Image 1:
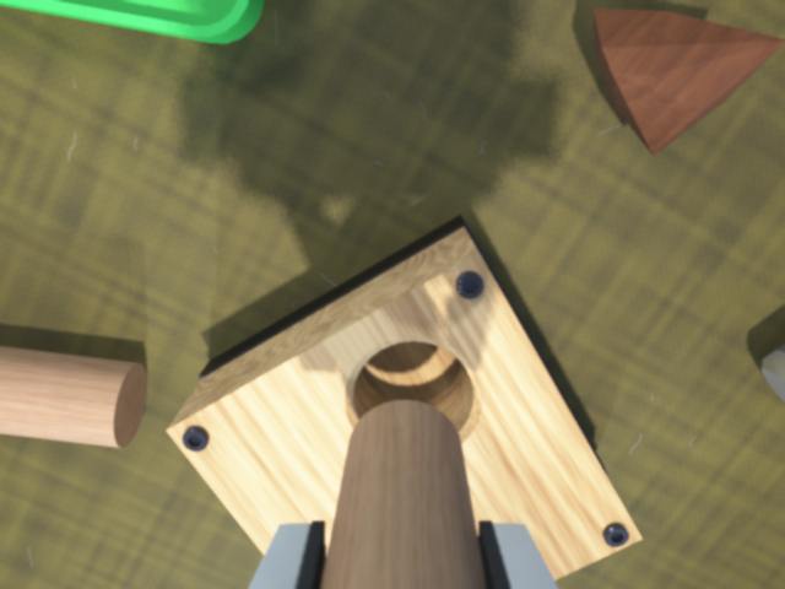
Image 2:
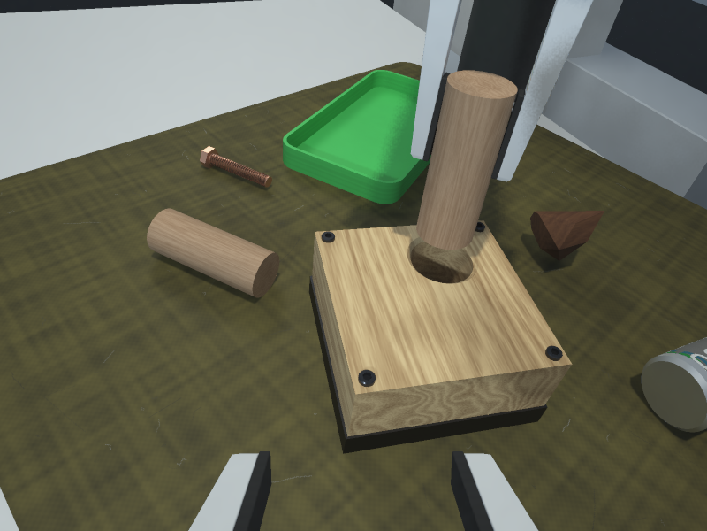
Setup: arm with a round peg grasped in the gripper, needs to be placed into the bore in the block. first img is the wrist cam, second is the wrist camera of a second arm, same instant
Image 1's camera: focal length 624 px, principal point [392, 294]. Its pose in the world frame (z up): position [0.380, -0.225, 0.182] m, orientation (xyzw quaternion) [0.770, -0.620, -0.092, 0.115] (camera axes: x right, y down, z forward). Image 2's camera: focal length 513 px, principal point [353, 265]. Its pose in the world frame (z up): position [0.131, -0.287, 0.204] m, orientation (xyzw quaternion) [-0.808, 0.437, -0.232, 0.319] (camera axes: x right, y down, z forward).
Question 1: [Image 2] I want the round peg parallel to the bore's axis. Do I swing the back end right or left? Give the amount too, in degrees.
Right, 1.4°
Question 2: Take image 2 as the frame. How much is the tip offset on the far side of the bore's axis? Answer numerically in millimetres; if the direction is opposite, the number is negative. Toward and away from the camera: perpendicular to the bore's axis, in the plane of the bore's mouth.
-3.4
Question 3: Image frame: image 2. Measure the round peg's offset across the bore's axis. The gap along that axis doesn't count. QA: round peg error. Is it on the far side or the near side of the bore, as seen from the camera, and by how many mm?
Near side, 3.4 mm
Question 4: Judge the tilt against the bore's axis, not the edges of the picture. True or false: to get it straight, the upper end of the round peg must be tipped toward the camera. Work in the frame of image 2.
True
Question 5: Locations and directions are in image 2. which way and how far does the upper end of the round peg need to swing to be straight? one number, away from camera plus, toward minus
-2.2°
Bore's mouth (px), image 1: [413, 401]
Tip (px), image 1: [404, 452]
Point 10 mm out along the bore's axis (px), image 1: [415, 421]
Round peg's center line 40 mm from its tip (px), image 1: [403, 579]
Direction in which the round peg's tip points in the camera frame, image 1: [0.02, -0.25, 0.97]
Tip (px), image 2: [444, 231]
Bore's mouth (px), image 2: [442, 257]
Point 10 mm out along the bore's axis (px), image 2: [447, 241]
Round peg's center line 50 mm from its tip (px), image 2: [471, 127]
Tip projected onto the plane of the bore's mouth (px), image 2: [436, 260]
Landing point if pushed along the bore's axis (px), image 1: [403, 414]
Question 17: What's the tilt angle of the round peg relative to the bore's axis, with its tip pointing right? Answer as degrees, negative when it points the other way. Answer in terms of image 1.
1.3
